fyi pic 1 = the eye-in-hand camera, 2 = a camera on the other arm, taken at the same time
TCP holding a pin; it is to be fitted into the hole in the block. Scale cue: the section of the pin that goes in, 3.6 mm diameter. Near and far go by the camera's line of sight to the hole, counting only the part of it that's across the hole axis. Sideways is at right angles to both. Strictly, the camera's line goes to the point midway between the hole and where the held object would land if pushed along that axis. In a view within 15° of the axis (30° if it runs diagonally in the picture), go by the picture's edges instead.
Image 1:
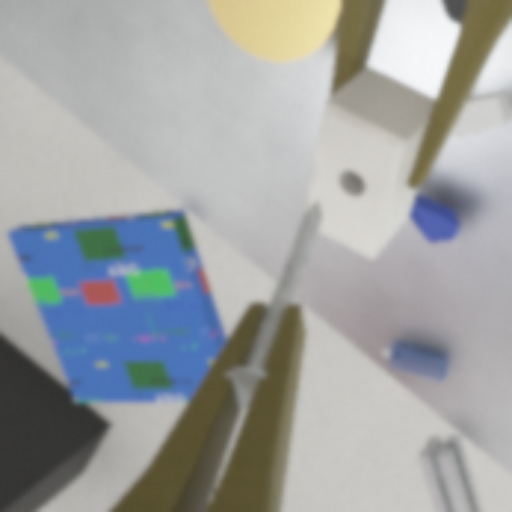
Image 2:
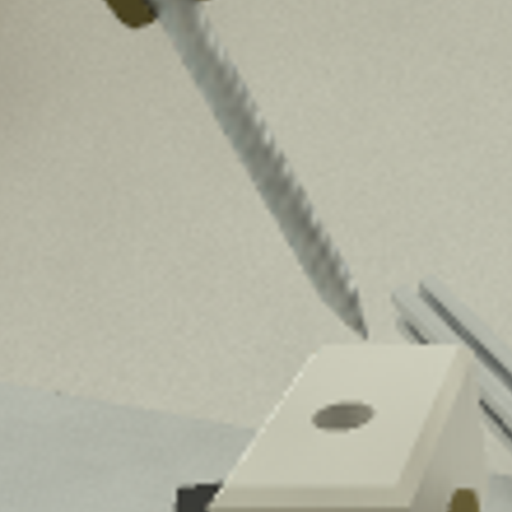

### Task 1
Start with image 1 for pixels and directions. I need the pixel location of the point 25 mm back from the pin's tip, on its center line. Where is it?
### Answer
(290, 277)
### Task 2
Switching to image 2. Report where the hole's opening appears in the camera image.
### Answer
(343, 416)
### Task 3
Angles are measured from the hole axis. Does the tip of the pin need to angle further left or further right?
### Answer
Further left
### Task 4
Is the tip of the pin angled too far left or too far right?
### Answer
Too far right
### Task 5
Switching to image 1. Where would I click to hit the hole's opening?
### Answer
(352, 183)
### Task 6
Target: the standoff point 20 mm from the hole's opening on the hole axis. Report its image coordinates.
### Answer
(299, 236)
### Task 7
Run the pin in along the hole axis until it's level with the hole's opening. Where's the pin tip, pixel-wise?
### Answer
(338, 181)
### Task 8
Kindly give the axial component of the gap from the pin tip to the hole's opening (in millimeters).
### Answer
7.9
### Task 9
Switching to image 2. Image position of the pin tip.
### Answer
(365, 338)
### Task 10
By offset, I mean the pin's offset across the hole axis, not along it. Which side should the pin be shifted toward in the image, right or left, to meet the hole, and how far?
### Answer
Left, 3.2 mm
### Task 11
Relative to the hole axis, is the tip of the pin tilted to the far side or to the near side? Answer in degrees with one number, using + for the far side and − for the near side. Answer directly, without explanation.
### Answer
+1
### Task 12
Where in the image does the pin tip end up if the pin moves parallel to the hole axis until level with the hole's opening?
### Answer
(375, 410)
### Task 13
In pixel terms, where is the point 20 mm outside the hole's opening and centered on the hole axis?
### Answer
(313, 222)
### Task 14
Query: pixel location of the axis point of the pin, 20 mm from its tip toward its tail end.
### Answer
(260, 154)
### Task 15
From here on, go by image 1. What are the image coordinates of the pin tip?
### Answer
(318, 201)
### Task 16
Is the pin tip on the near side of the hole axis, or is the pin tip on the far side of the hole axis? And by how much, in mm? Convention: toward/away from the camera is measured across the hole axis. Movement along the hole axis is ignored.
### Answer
2.3 mm to the far side
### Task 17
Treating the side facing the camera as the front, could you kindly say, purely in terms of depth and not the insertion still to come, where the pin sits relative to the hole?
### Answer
Behind it
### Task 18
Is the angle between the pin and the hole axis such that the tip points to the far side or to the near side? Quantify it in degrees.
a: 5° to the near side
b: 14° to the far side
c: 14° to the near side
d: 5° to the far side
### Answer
b
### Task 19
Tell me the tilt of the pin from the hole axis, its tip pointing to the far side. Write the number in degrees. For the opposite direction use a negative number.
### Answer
+14
